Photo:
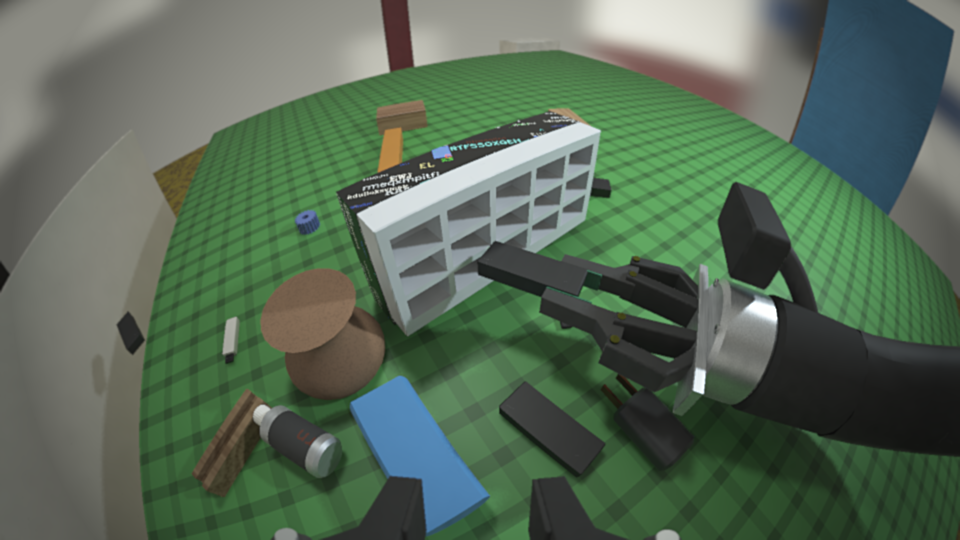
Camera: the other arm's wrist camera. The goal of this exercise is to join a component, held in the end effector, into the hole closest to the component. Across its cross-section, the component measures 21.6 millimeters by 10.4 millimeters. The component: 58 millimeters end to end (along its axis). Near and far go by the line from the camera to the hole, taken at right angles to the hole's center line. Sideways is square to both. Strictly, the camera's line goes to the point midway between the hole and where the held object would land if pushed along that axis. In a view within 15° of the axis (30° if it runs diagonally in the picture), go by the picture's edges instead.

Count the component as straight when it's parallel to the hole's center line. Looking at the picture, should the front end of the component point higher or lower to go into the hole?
higher

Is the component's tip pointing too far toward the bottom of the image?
Yes

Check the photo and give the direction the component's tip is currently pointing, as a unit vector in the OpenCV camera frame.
[-0.88, -0.31, 0.37]

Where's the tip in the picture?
[485, 257]

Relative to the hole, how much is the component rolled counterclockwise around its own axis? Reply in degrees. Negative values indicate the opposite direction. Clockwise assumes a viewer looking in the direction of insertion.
-3.4

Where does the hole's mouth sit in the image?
[472, 244]

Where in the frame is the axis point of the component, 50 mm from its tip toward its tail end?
[567, 284]

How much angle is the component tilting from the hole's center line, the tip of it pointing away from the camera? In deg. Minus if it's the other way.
-11.6

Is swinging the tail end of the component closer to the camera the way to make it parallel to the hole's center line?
yes

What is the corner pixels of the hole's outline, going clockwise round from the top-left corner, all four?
[450, 244], [490, 222], [490, 245], [453, 267]

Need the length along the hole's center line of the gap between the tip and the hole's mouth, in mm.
10.4 mm

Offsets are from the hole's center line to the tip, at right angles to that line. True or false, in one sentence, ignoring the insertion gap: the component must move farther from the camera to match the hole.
False, it must not move farther from the camera.

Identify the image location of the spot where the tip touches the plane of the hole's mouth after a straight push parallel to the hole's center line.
[474, 248]
